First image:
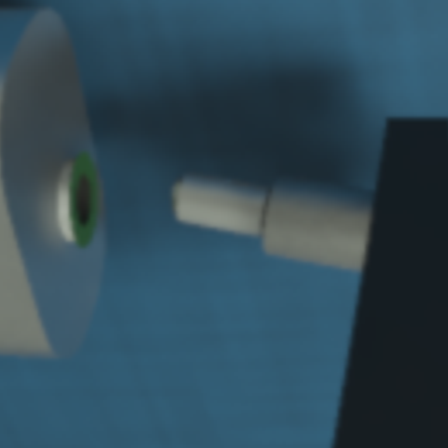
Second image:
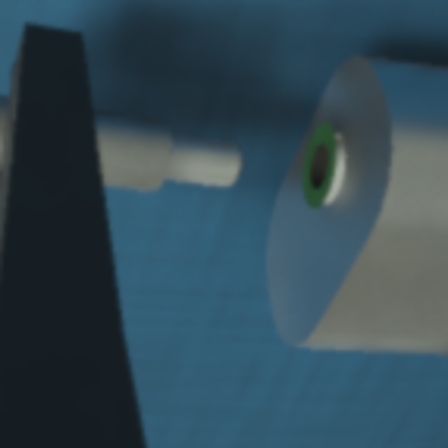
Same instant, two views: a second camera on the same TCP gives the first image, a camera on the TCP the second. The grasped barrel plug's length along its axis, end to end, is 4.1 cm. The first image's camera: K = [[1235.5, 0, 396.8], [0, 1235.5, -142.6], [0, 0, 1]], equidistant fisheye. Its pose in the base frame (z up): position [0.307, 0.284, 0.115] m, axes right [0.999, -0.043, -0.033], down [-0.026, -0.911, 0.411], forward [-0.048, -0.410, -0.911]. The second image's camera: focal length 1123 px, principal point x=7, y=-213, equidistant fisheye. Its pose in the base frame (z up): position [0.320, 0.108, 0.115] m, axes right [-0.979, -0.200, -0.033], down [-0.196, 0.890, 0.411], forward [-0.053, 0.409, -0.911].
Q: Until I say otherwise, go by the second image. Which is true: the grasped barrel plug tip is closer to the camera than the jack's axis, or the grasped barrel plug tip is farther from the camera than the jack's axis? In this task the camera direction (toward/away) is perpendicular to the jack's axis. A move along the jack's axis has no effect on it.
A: farther
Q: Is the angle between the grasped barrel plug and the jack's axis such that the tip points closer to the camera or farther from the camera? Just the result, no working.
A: farther
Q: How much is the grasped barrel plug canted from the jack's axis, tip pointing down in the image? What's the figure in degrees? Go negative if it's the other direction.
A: -1
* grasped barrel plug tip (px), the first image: x=177, y=194
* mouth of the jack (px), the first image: x=83, y=200
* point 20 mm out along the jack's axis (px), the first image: x=259, y=204
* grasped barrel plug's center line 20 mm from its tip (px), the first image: x=356, y=229
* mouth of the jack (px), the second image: x=319, y=166
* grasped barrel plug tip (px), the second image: x=234, y=165
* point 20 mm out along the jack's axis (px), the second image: x=169, y=146
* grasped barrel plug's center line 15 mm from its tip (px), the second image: x=125, y=151
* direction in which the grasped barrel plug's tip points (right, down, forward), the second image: [0.95, 0.23, 0.23]
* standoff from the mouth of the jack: 11.1 mm
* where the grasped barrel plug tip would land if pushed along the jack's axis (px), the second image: x=316, y=175
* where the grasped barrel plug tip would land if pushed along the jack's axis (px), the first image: x=80, y=192
